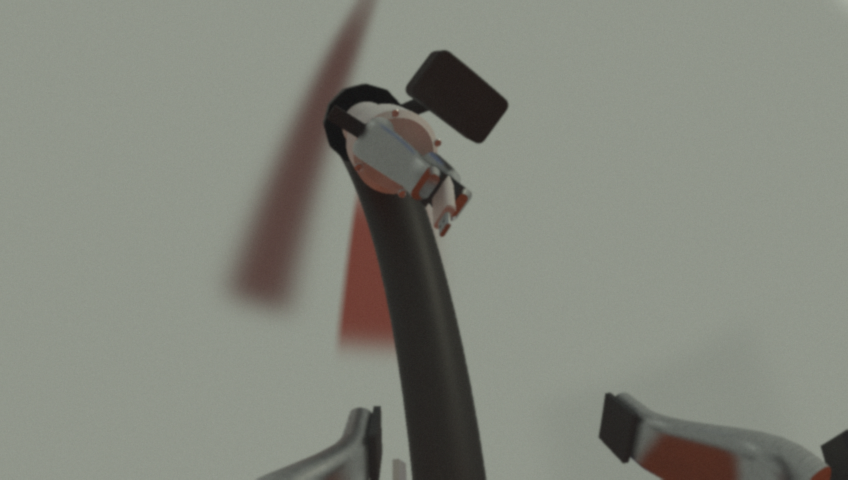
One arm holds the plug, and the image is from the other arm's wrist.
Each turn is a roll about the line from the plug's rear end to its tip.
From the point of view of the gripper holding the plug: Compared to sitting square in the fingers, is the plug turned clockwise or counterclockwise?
Clockwise

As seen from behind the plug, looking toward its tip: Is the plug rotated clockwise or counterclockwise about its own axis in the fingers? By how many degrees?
Clockwise, 18°

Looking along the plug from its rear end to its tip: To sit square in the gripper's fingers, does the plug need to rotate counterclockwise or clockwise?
Counterclockwise

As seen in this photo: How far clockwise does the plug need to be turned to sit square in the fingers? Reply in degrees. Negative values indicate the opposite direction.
+18
